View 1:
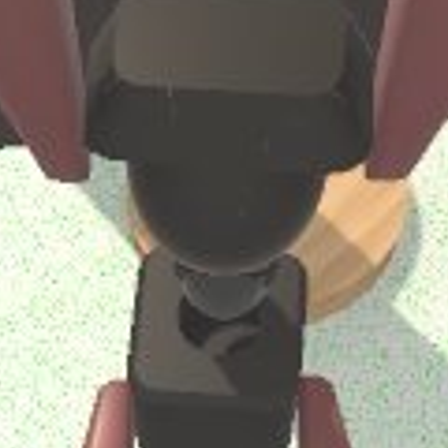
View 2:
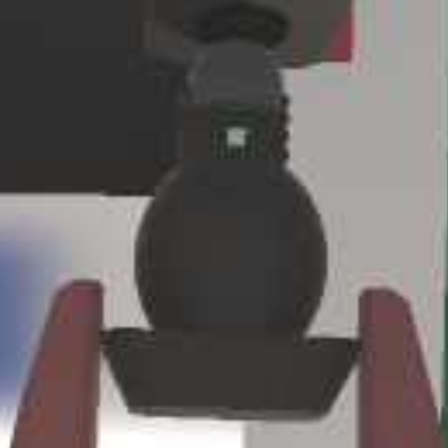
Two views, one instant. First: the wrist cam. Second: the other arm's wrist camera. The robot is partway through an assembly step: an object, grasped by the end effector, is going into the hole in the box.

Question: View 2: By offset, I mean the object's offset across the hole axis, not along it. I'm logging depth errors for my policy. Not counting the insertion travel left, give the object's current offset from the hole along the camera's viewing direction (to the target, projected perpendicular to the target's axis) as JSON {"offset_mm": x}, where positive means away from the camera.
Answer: {"offset_mm": 2.7}
